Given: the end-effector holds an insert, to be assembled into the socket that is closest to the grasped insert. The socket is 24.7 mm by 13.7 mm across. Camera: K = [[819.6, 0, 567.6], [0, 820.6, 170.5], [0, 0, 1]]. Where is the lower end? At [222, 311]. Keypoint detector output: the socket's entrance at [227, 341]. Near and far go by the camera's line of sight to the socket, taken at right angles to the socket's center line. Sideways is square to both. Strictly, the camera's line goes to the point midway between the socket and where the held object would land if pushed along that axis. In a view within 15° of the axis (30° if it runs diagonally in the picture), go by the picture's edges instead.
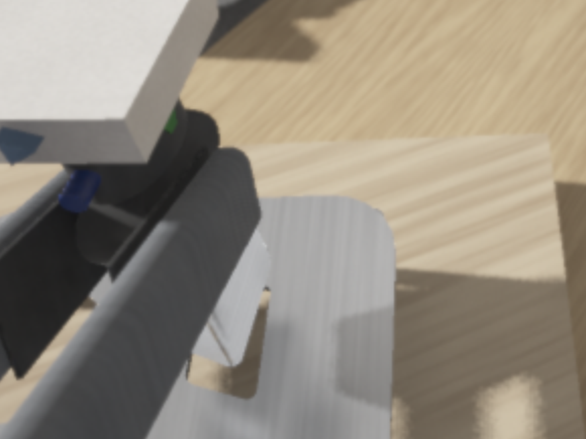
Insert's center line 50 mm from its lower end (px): [114, 109]
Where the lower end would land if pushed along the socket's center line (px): [237, 341]
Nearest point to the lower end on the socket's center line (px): [211, 311]
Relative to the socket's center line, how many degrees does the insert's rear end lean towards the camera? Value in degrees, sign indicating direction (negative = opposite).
-6
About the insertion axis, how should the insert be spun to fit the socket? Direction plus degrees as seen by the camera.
CCW 6°
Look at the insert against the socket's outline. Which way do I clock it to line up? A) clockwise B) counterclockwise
B
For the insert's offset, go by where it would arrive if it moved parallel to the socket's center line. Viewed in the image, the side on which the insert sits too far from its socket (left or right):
Right
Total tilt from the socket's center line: 6 degrees
